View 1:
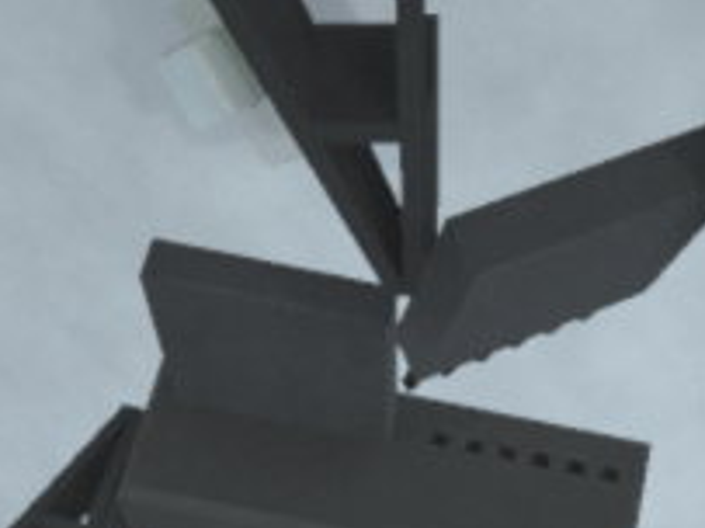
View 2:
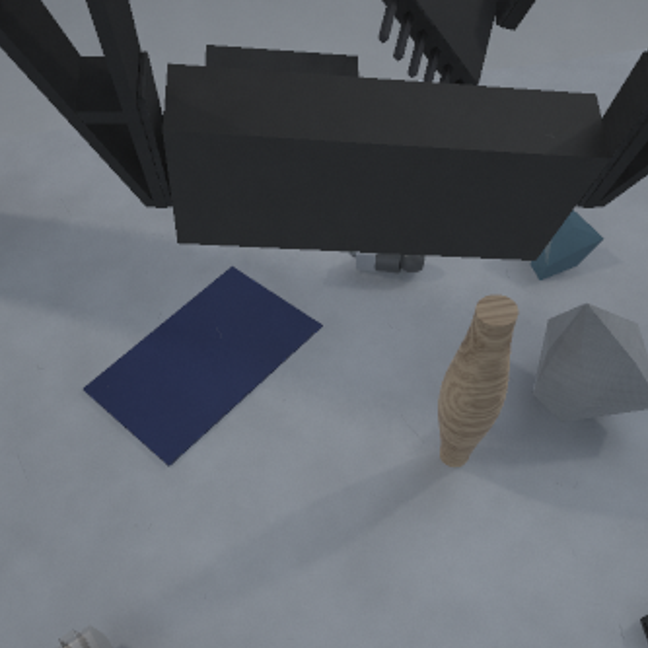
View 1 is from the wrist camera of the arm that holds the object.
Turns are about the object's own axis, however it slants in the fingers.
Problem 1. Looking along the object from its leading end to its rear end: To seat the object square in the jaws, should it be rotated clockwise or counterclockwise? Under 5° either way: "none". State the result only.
Counterclockwise

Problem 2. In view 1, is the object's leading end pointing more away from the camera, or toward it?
Away

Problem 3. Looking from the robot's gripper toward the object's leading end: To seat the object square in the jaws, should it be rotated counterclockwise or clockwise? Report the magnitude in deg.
Clockwise, 26°

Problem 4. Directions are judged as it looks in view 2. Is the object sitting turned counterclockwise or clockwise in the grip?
Clockwise
